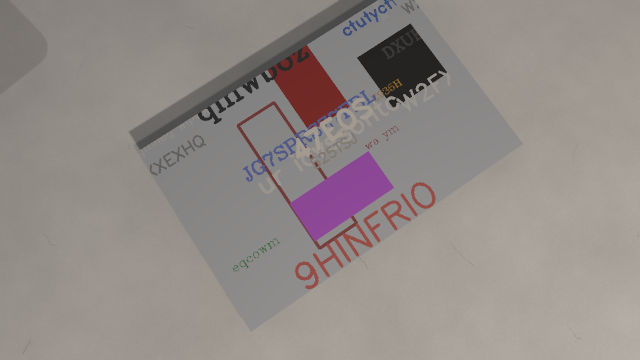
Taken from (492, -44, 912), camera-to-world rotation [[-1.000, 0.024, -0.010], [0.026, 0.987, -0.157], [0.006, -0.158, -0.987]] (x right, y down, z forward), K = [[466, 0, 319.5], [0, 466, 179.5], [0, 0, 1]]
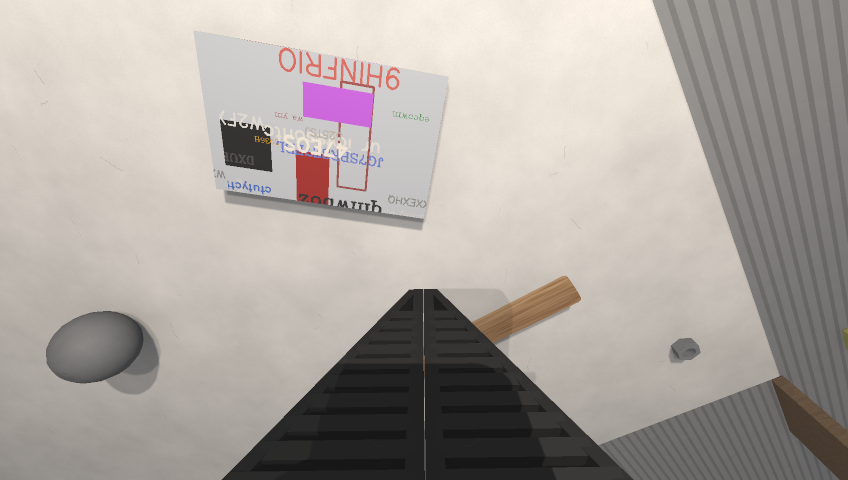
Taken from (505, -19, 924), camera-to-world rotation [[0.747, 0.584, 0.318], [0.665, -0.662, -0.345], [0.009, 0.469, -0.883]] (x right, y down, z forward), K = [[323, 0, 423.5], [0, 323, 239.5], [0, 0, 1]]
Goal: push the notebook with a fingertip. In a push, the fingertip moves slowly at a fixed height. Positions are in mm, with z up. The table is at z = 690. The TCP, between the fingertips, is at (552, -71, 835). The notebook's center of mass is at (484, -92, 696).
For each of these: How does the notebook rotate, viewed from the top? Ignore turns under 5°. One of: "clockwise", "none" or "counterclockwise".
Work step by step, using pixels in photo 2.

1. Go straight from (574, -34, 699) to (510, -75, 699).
Center of mass: (326, 135)
Path: (479, 160) to (370, 143)
The line of the push goes through the center of mass.
That leaves almost no lever to turn it.
Answer: none
